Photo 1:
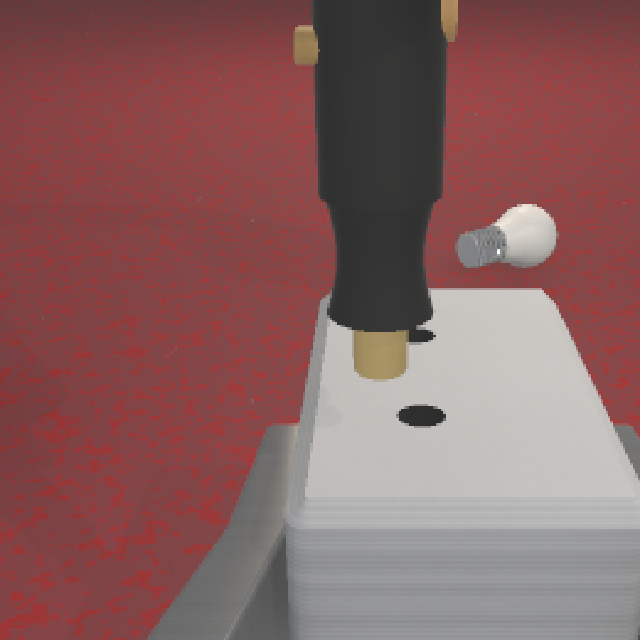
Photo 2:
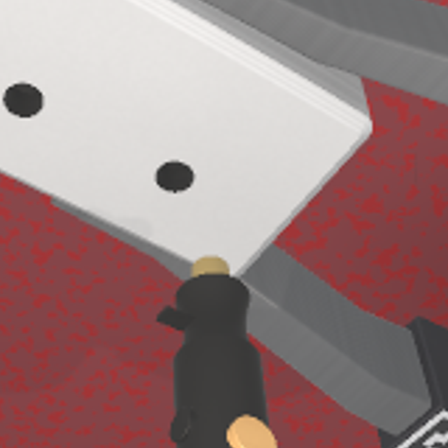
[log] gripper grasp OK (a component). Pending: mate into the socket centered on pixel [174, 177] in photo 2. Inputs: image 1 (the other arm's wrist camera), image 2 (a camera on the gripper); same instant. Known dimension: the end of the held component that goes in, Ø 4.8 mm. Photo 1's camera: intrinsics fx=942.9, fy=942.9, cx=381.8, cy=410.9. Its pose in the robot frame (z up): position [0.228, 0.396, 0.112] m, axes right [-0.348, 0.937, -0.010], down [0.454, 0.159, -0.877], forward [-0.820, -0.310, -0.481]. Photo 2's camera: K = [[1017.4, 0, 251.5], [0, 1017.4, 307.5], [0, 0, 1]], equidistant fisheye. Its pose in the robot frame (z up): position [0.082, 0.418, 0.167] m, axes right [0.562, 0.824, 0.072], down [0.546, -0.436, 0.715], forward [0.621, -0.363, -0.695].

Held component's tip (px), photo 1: (380, 368)
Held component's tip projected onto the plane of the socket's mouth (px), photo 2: (209, 224)

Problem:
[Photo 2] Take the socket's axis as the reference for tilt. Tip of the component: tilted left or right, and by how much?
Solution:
Left by 2°

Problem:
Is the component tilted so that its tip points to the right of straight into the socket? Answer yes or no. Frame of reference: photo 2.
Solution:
no
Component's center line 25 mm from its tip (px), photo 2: (221, 424)
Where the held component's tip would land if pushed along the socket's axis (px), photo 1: (380, 454)
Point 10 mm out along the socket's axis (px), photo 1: (423, 324)
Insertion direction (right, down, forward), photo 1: [0.00, 0.89, 0.45]

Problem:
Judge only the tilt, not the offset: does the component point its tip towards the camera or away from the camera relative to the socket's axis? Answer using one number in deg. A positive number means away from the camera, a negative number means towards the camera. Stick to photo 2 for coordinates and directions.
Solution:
-1

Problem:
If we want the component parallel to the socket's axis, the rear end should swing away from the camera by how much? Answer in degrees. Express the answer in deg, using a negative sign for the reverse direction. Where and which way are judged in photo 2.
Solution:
-1
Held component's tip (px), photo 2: (210, 268)
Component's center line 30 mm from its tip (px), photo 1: (380, 11)

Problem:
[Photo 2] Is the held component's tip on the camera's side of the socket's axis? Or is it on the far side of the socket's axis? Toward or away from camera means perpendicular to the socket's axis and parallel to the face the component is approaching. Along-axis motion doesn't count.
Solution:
Far side
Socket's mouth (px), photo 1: (421, 415)
